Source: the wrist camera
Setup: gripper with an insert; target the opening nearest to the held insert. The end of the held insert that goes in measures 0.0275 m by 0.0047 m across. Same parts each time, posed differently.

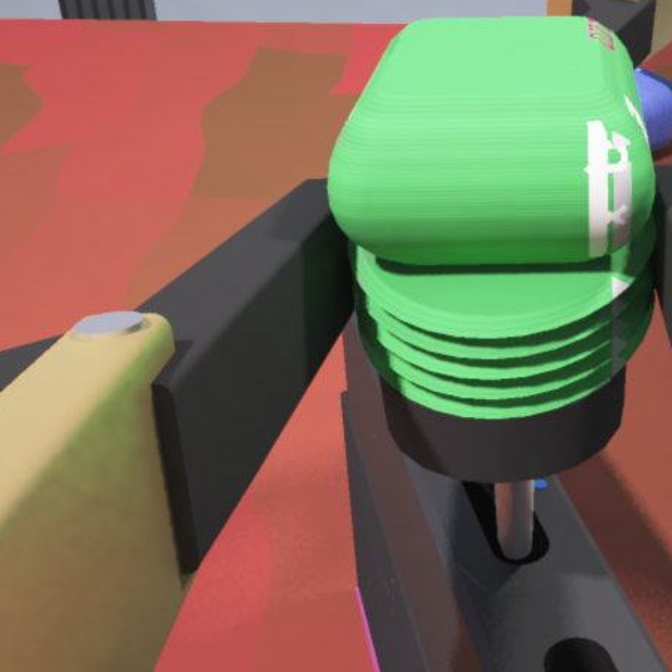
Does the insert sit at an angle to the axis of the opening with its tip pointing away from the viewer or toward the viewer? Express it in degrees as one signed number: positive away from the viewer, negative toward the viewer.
2.6
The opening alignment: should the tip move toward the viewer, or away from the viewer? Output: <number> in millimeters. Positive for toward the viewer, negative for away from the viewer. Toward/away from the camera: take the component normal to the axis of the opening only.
-4
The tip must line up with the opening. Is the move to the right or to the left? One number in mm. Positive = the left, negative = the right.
3
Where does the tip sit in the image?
[519, 501]
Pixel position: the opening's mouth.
[496, 495]
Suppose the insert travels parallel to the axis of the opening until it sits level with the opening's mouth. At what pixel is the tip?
[519, 513]

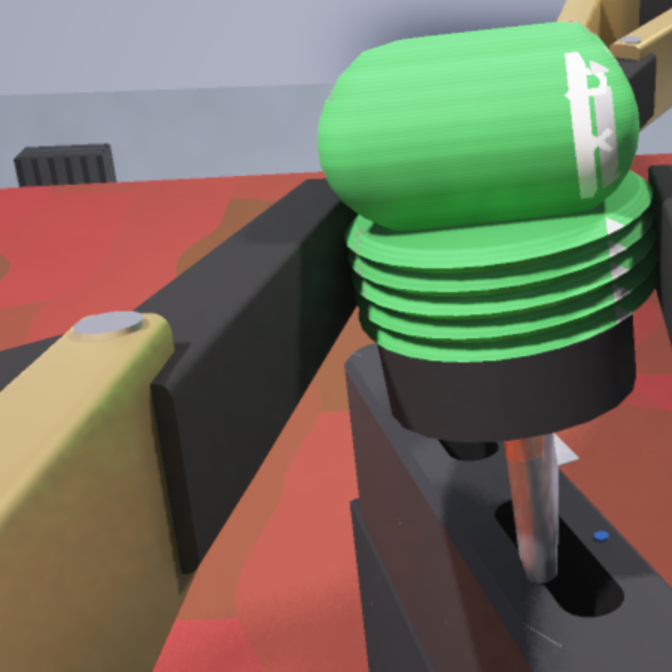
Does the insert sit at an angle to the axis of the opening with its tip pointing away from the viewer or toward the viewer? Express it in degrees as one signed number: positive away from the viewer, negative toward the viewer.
-1.0
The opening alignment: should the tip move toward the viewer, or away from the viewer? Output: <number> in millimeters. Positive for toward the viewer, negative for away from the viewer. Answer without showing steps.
4
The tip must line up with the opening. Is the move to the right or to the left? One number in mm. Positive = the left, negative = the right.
-1
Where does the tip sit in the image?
[543, 535]
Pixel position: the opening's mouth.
[554, 551]
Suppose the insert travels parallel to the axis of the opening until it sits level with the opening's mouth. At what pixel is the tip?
[543, 537]

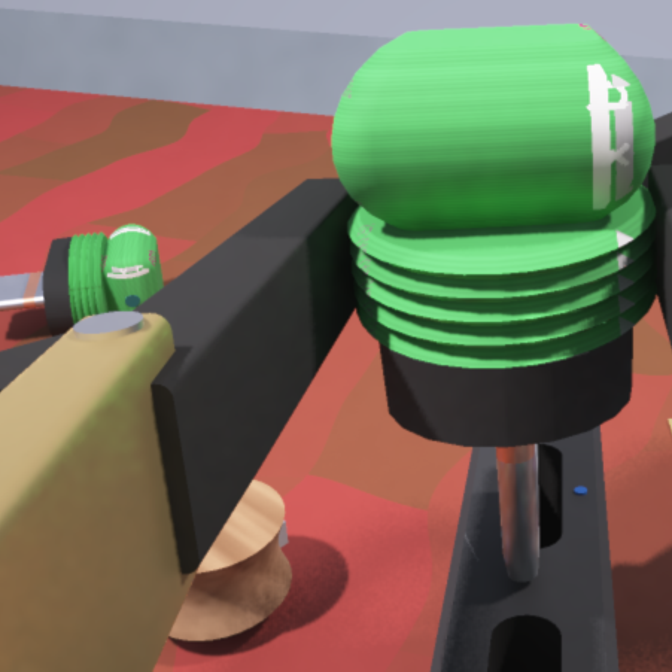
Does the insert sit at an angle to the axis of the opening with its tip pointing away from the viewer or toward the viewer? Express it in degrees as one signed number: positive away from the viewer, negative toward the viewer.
0.0
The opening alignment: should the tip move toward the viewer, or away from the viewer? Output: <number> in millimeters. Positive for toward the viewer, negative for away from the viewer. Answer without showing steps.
-13
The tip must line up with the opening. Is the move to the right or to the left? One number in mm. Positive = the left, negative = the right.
-2
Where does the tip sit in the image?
[523, 532]
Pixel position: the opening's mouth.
[534, 491]
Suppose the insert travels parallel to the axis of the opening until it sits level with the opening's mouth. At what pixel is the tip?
[523, 539]

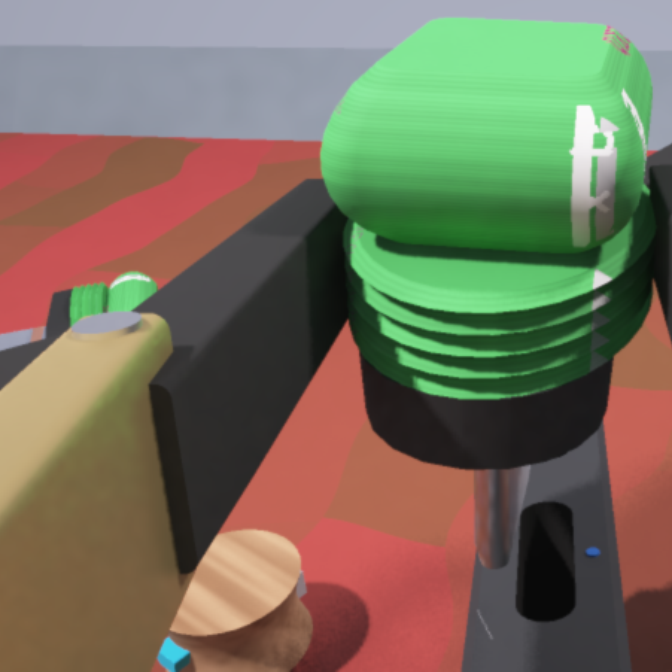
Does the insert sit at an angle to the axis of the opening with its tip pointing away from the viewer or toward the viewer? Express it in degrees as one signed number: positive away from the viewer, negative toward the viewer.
6.9
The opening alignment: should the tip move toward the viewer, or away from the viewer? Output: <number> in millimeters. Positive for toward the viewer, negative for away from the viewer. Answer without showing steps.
-3
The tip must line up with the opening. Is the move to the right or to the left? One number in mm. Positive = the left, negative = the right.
-6
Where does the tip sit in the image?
[506, 515]
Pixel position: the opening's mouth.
[546, 555]
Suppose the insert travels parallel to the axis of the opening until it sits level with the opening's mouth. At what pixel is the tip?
[509, 571]

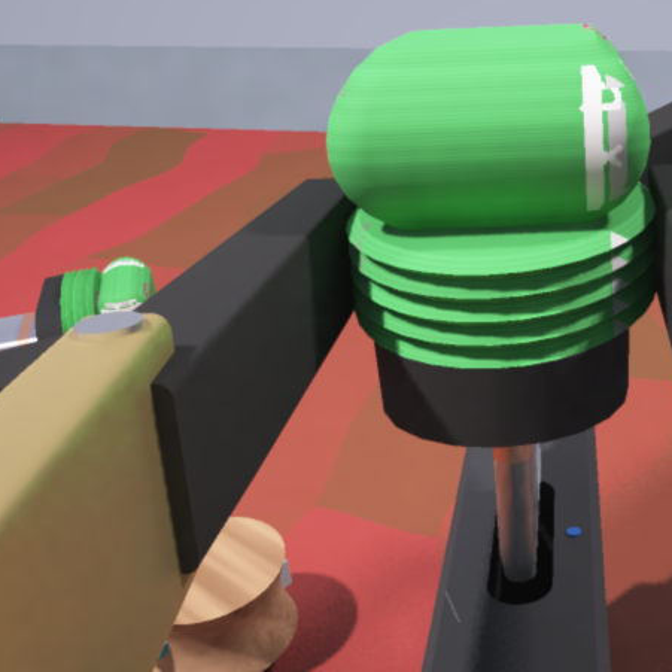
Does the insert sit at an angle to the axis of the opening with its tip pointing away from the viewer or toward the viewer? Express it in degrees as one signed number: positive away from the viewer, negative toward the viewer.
0.0
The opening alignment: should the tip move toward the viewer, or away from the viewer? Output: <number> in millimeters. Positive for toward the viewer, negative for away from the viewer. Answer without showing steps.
0
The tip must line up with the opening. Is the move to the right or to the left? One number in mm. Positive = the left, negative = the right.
0
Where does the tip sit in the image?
[523, 532]
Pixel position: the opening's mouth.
[523, 535]
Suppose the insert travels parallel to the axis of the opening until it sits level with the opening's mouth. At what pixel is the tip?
[523, 535]

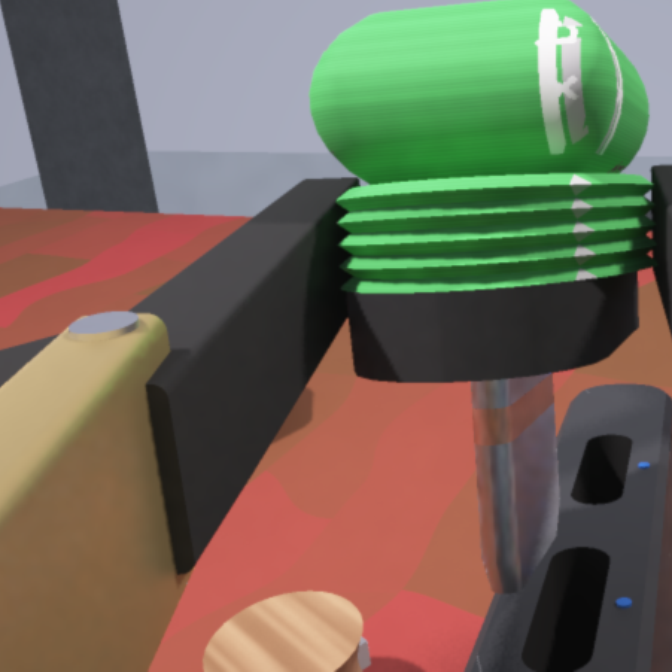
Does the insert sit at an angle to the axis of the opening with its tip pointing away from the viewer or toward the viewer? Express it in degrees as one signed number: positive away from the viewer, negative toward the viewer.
-8.0
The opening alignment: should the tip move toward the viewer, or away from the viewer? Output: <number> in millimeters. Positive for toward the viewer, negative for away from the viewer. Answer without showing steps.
1
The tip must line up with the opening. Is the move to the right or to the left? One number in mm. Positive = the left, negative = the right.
-5
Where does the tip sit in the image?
[526, 560]
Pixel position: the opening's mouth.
[569, 603]
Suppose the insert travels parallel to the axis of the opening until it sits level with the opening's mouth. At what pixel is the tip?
[528, 603]

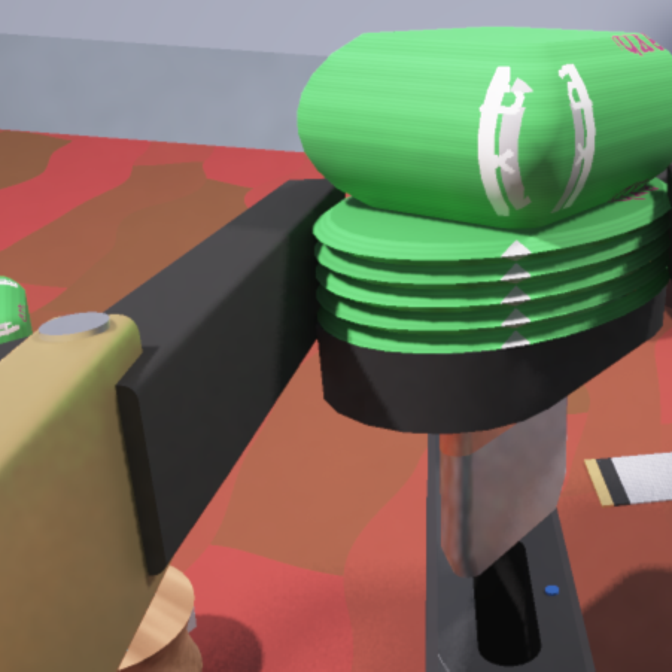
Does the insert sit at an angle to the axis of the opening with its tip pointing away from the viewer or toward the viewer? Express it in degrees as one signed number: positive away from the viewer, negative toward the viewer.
-0.4
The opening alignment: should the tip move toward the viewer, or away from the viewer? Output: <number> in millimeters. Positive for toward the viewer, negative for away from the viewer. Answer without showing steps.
-3
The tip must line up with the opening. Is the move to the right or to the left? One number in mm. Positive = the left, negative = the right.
0
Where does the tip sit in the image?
[507, 535]
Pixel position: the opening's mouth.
[503, 594]
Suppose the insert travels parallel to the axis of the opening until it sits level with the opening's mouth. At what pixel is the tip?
[506, 605]

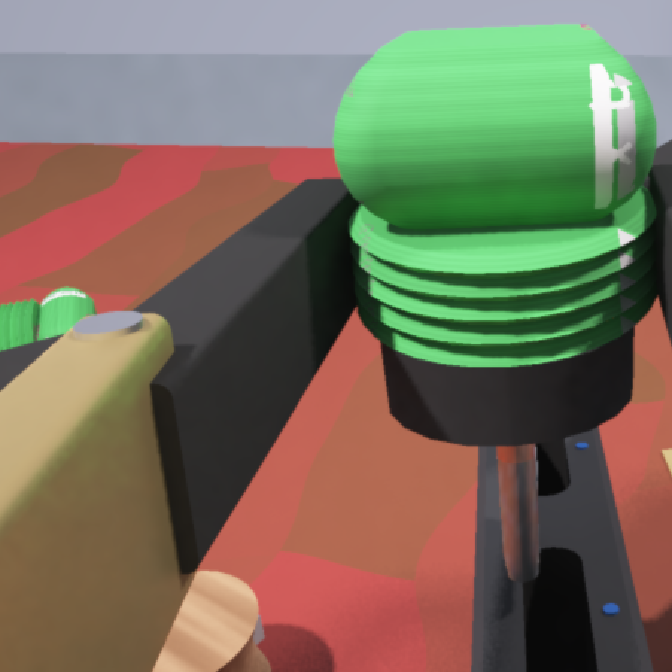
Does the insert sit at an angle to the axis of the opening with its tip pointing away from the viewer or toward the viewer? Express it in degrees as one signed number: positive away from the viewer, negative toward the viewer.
-0.2
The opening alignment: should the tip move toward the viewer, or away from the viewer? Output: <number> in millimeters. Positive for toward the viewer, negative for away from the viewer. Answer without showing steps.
12
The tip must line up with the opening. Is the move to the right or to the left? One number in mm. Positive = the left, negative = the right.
-4
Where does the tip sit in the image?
[523, 533]
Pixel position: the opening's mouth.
[556, 615]
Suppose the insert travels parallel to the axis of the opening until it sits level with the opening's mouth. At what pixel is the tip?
[524, 561]
